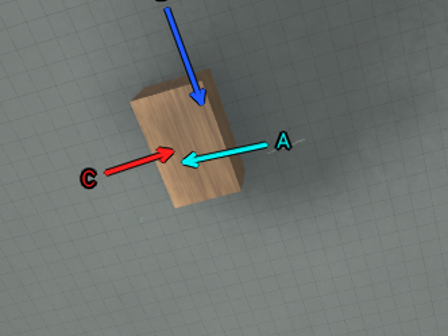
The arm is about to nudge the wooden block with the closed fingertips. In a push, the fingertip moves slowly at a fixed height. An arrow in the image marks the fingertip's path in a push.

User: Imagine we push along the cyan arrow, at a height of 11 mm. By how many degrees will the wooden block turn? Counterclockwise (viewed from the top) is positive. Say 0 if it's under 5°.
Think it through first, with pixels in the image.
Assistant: The push goes from (265, 144) to (184, 161).
In the image, it goes mostly left.
The center of mass is at (192, 138).
The push's line passes below the center of mass.
Pushing left, below the center of mass, turns it clockwise.
Answer: -45
